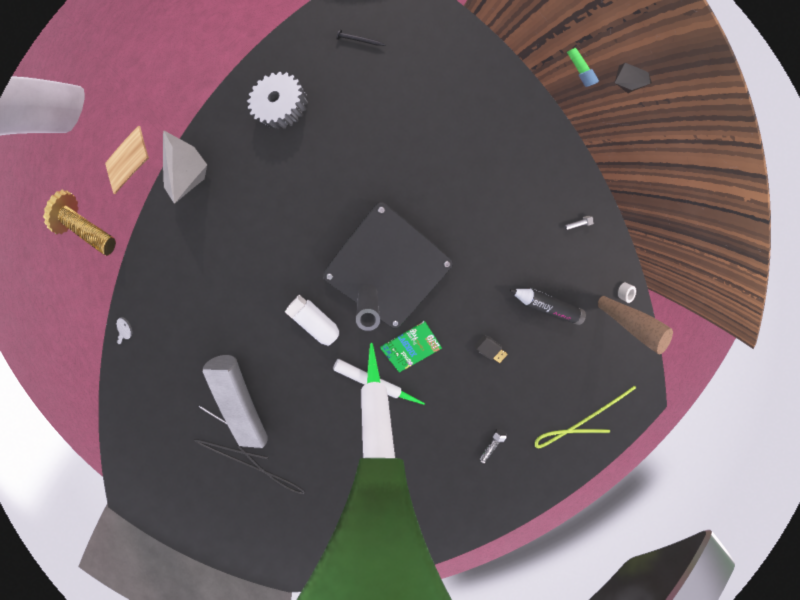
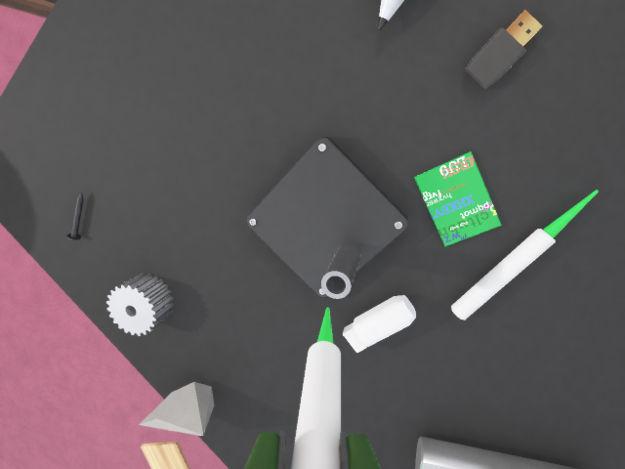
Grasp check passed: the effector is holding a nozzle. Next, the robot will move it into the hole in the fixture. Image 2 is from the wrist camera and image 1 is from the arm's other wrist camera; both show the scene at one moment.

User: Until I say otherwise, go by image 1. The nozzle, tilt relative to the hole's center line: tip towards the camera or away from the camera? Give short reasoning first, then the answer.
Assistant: If it were straight, the nozzle would be seen about 30° from end-on
It's seen about 39° from end-on
Its tail end leans 39 - 30 = 9° away from the camera, so its tip points towards the camera
Final answer: towards
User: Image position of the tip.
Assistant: (371, 344)
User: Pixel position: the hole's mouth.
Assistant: (368, 320)
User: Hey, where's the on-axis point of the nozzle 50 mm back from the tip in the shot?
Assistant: (376, 422)
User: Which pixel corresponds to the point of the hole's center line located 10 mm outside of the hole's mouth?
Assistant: (368, 327)
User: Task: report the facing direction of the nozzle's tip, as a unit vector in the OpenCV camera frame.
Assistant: [-0.11, -0.50, 0.86]
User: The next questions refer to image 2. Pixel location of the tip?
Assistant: (327, 308)
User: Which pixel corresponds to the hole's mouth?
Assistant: (335, 285)
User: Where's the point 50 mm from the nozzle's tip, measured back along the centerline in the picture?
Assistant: (321, 391)
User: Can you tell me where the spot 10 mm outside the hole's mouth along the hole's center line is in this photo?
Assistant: (332, 293)
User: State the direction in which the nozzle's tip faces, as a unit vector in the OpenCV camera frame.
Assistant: [0.08, -0.29, 0.95]
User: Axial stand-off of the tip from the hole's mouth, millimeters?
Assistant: 27.5 mm
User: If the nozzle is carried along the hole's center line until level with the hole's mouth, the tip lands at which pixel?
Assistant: (338, 282)
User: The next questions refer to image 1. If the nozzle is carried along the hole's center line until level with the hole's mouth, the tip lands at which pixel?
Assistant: (370, 321)
